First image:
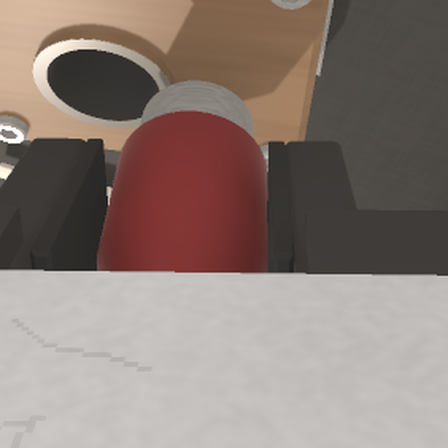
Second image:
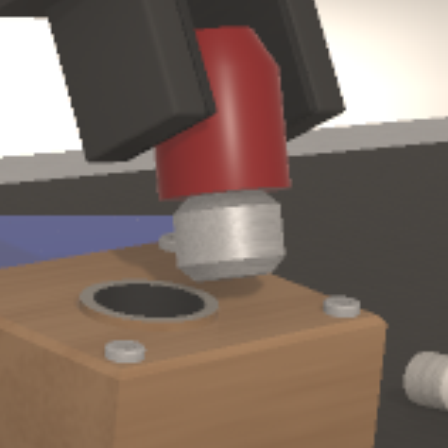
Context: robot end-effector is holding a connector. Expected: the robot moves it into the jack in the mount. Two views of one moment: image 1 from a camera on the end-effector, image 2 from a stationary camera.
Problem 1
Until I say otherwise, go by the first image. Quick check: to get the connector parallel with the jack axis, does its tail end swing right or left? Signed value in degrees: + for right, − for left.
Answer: 0
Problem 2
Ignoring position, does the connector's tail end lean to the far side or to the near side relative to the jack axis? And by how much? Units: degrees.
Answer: 21 degrees to the near side
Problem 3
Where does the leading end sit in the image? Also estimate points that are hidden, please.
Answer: (198, 120)
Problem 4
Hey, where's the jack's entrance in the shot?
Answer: (103, 87)
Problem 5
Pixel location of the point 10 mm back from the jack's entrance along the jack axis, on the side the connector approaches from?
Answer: (91, 139)
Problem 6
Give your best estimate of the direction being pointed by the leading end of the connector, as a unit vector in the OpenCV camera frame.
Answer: [0.01, -0.64, 0.77]
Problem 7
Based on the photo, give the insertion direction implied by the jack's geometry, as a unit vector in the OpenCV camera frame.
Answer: [0.11, -0.87, 0.49]
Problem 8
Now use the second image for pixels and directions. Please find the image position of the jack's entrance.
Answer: (149, 300)
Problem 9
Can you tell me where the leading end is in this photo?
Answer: (233, 277)
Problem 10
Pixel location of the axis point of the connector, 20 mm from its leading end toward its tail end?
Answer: (221, 158)
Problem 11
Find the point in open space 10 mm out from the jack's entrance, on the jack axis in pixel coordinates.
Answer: (155, 241)
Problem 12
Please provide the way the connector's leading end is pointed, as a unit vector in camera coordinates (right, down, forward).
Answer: [0.11, 0.99, -0.10]
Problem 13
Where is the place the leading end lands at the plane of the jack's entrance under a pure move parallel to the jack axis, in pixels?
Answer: (231, 291)
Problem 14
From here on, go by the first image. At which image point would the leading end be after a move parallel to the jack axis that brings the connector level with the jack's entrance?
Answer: (200, 107)
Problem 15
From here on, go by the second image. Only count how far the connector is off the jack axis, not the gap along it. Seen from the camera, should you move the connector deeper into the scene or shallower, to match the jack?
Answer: Shallower
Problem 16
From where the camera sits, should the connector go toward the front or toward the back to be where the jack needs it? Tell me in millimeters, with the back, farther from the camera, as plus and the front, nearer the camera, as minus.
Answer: -9 mm
